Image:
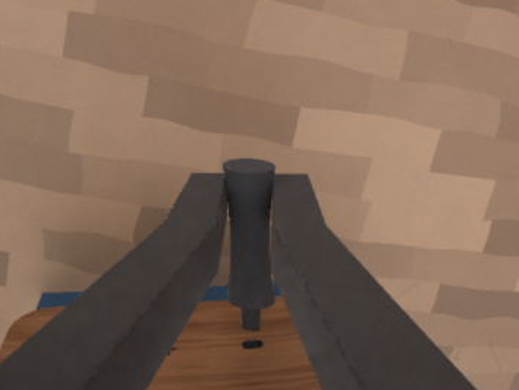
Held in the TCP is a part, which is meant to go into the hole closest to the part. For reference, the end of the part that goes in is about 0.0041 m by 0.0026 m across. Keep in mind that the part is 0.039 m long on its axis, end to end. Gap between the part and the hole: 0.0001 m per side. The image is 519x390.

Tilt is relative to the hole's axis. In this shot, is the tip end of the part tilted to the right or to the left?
It's tilted to the left.
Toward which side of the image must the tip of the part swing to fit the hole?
Right
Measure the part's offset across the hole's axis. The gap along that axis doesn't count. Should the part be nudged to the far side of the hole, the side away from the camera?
No
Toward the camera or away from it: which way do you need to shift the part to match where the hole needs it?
Toward
